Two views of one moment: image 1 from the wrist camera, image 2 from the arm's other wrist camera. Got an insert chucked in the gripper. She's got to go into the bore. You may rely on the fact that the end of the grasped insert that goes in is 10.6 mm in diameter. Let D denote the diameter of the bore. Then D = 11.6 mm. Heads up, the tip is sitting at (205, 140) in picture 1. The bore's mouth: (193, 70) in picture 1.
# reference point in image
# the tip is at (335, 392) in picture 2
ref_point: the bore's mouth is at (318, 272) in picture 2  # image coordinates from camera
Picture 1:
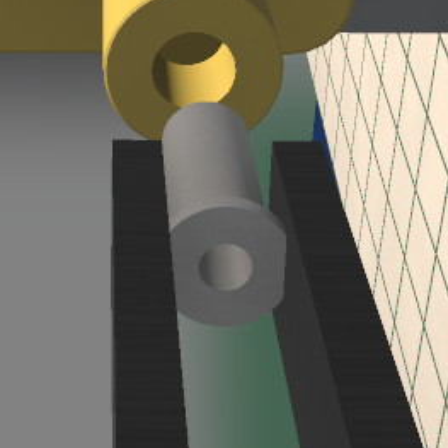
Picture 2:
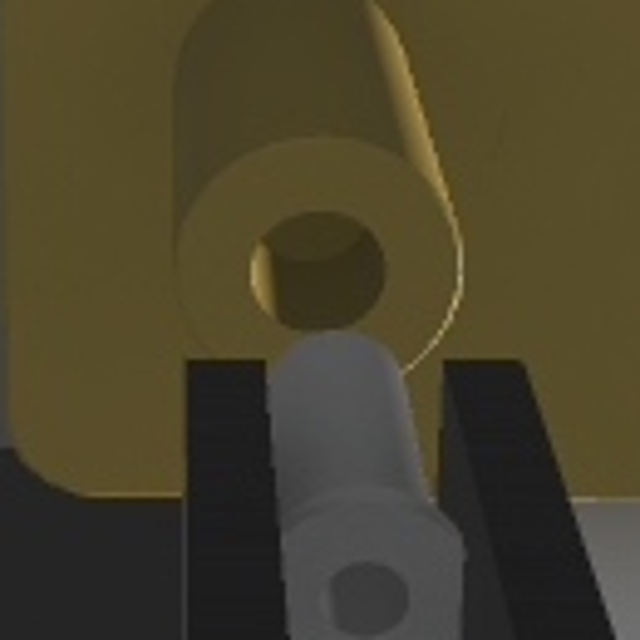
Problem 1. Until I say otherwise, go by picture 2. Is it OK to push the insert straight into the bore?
Yes. It's lined up and straight, so slide it straight in.
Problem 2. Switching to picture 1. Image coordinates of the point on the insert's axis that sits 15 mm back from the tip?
(215, 205)
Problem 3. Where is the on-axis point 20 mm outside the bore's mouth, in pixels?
(204, 140)
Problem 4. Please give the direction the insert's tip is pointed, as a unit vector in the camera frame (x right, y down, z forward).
[0.00, -0.31, 0.95]
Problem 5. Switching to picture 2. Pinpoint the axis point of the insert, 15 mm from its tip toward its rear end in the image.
(351, 498)
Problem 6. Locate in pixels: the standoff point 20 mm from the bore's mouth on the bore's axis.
(335, 387)
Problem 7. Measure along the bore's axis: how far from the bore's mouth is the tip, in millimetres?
20.3 mm
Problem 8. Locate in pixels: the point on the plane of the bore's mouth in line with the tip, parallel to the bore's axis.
(318, 275)
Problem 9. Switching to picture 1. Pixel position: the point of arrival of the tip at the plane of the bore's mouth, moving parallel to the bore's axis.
(193, 69)
